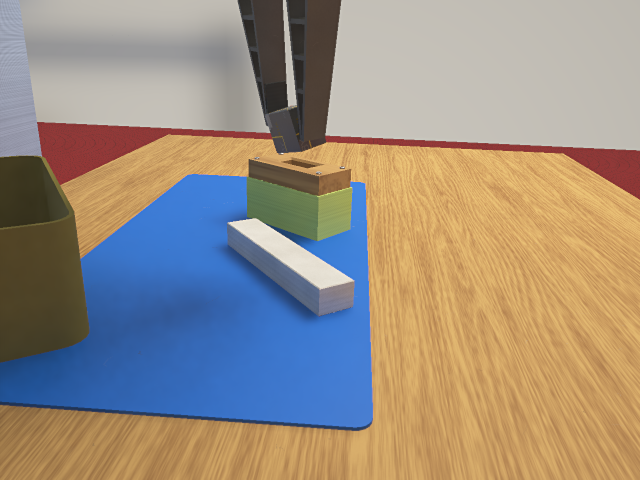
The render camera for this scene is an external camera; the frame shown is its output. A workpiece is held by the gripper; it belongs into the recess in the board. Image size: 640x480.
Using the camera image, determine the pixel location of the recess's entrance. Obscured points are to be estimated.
(299, 162)
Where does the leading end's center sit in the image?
(300, 148)
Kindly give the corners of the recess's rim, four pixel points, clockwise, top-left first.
(276, 160), (291, 157), (321, 164), (307, 167)
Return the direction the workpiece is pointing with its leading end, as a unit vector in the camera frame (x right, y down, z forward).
[0.29, 0.92, 0.27]
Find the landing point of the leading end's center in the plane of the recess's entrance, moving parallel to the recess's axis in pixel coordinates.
(299, 206)
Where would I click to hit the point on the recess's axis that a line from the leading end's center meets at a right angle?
(299, 118)
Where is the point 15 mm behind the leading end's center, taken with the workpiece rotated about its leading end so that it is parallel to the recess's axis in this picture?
(301, 124)
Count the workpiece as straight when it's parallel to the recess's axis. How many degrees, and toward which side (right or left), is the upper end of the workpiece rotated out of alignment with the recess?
18° to the left
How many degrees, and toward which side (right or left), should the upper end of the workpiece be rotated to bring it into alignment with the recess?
18° to the right
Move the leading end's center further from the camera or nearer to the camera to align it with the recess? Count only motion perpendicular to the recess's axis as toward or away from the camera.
further
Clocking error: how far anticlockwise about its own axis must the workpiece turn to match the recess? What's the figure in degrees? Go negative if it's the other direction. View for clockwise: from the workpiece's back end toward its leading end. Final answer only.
+19
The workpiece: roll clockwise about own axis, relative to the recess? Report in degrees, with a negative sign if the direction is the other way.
+19
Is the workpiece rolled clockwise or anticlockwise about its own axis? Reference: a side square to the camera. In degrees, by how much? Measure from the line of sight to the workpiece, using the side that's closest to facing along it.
25° anticlockwise
